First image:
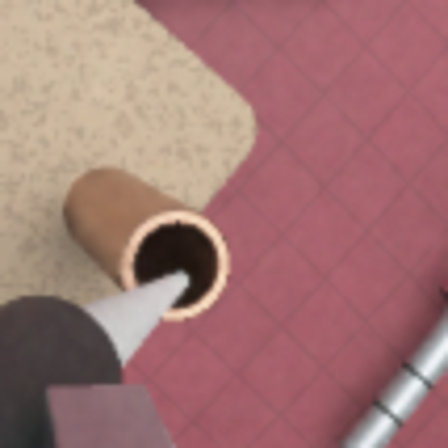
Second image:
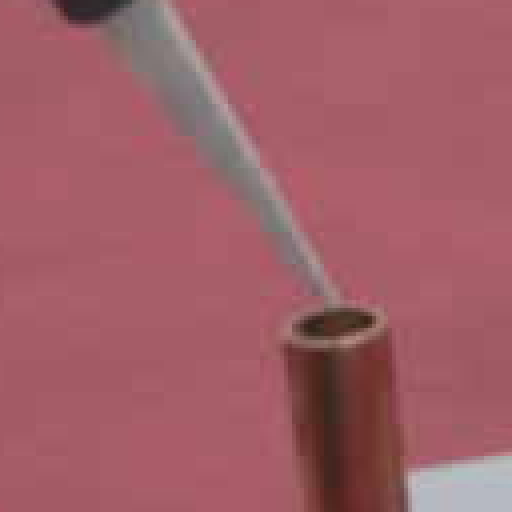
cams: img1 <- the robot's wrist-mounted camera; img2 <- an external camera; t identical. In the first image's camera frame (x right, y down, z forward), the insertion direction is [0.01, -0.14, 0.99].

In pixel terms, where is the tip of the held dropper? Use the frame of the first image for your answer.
(181, 280)
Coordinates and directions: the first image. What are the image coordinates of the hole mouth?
(176, 265)
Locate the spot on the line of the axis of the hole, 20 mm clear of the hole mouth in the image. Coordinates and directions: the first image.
(217, 297)
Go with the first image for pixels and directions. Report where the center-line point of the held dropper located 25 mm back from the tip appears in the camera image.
(120, 323)
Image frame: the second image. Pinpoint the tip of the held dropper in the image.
(333, 305)
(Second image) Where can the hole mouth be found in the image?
(335, 323)
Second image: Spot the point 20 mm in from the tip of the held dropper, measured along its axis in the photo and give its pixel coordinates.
(243, 175)
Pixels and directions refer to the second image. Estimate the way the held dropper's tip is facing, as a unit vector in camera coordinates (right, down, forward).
[0.53, 0.75, 0.39]
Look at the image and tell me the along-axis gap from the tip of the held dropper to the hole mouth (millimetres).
2.8
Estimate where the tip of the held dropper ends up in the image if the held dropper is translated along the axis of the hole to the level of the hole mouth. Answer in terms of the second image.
(335, 327)
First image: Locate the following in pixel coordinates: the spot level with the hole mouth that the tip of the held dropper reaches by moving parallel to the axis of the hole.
(176, 275)
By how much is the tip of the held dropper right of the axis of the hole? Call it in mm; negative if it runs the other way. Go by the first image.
0.0
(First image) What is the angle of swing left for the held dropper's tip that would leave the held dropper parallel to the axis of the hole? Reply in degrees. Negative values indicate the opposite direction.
+26
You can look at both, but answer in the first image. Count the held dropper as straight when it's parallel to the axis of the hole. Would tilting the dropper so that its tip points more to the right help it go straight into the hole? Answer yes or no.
no
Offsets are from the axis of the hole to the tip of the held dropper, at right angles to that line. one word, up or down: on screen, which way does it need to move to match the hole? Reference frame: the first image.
up
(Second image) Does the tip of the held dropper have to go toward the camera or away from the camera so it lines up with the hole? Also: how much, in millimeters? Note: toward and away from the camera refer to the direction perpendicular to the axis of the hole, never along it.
1.2 mm away
